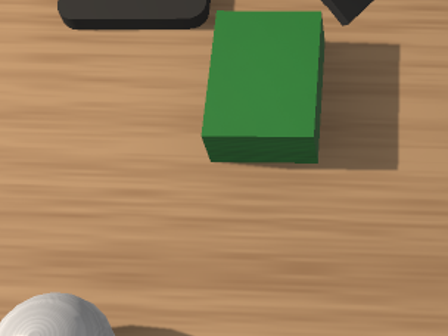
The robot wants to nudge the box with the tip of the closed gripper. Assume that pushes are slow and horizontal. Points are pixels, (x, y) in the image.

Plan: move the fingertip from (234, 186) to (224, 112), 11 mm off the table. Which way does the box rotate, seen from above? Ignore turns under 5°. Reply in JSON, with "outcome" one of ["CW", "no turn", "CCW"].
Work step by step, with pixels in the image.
In the image, it goes mostly up.
The center of mass is at (266, 86).
The push's line passes left of the center of mass.
Pushing up, left of the center of mass, turns it clockwise.
Answer: {"outcome": "CW"}
